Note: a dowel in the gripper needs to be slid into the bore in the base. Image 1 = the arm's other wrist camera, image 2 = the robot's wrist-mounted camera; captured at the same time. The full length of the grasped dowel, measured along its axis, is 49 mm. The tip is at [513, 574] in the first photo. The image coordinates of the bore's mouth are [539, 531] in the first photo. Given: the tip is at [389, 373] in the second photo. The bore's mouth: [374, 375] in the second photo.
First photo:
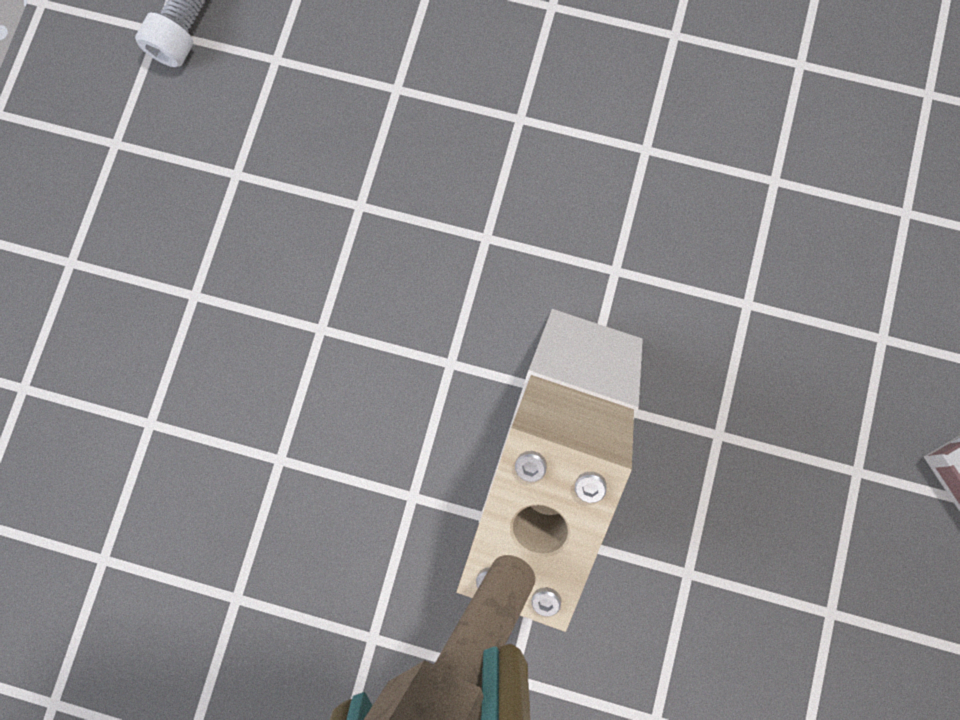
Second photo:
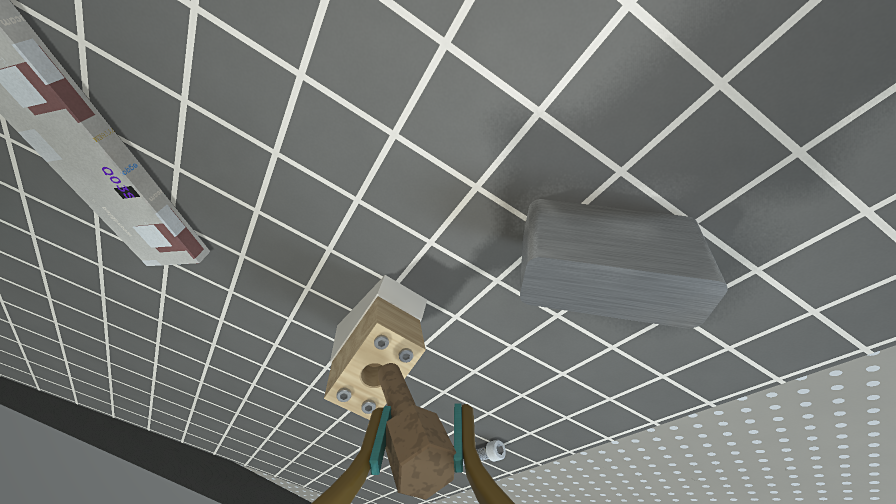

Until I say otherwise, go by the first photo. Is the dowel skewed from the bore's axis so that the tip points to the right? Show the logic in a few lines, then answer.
Tip at [513, 574]
30 mm back along its center line: [446, 700]
If it were straight, that would be at [481, 696]
The difference has a component of 33.3 px to the left
At about 6.9 px/mm, that's 33.3 / 6.9 = 4.8 mm
Its tail end leans asin(4.8 / 30) = 9° that way, so its tip points to the right
So: Yes
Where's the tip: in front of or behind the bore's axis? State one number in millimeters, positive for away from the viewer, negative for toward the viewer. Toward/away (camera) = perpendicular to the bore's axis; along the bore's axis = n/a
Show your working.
The first photo: tip at [513, 574], bore at [539, 531]
The second photo: tip at [389, 373], bore at [374, 375]
Let g be the gap along the axis, d the offset away from the first photo's camera, and s the offset to the right in the first photo
s ≈ -2.8 mm
In the first photo it looks 8.6 mm out along the axis: 0.54 g + 0.84 d + 0.01 s = 8.6
In the second photo it looks -0.7 mm out along the axis: 0.55 g - 0.75 d - 0.37 s = -0.7
Solving: g = 5.8 mm, d = 6.6 mm
So: 6.6
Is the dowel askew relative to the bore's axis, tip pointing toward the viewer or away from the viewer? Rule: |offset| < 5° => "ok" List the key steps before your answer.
If it were straight, the dowel would be seen about 36° from end-on
It's seen about 43° from end-on
Its tail end leans 43 - 36 = 7° away from the viewer, so its tip points toward the viewer
So: Toward
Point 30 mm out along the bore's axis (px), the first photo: [514, 640]
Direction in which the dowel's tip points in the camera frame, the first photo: [0.36, -0.39, 0.85]
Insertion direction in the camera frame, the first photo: [0.19, -0.34, 0.92]
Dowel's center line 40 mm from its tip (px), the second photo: [419, 450]
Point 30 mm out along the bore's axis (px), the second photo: [372, 430]
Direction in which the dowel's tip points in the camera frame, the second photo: [-0.34, -0.26, 0.90]
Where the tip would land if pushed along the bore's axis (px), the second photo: [388, 364]
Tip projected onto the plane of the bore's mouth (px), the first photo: [518, 556]
